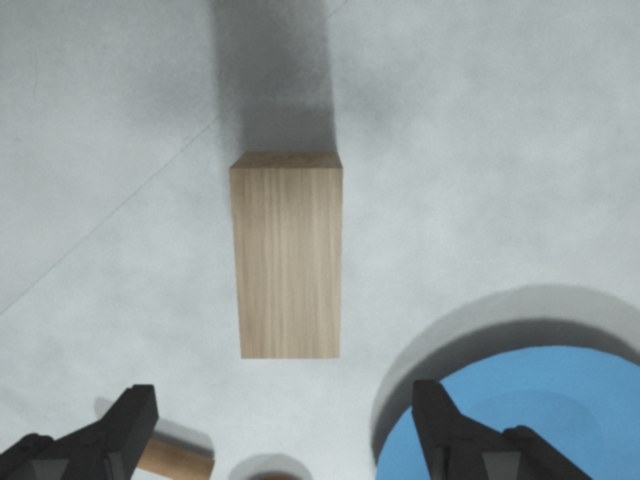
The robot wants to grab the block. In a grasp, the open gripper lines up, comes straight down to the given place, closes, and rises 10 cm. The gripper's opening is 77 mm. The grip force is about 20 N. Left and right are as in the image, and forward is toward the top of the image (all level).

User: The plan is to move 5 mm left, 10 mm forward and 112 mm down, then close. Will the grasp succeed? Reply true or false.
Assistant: true

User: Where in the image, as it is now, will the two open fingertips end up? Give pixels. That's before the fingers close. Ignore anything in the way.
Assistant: [215, 243] and [361, 242]

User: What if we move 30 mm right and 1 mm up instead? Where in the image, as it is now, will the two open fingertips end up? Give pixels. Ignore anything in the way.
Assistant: [254, 402] and [509, 398]

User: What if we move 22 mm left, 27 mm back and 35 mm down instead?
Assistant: [137, 398] and [333, 395]

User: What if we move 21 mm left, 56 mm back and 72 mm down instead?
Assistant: [176, 398] and [332, 395]

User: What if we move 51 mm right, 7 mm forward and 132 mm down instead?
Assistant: [319, 237] and [453, 236]
